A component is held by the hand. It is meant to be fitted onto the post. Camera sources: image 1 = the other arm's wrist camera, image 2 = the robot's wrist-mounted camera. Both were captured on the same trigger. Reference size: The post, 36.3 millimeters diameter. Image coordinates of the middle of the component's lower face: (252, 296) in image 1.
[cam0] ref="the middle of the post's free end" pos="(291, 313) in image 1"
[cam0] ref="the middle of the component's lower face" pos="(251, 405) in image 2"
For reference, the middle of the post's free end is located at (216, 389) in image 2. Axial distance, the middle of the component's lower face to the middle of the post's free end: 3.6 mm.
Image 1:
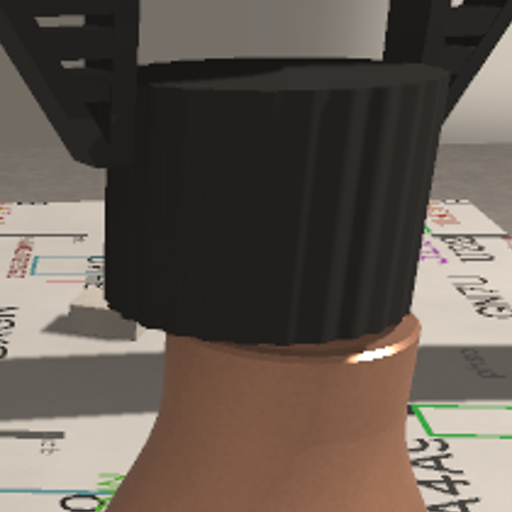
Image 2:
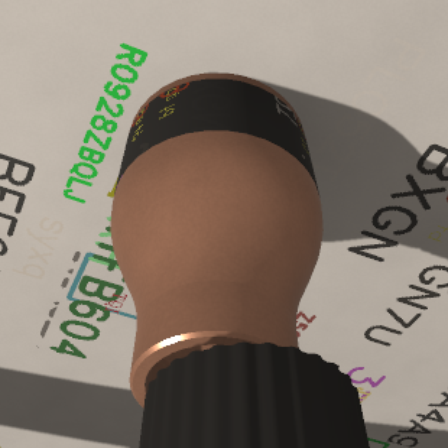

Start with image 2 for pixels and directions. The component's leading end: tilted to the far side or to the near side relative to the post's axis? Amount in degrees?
near side, 1°
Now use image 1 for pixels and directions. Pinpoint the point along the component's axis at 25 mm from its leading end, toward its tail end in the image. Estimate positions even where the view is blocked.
(270, 110)
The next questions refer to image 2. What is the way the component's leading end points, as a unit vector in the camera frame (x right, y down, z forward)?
[0.03, -0.54, 0.84]
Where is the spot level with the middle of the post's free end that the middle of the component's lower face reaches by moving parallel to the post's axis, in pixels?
(250, 388)
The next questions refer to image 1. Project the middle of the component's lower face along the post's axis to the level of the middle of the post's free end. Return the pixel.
(250, 320)
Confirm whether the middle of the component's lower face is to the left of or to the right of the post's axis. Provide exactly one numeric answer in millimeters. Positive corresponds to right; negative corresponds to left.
-5.7
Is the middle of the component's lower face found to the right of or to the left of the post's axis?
left
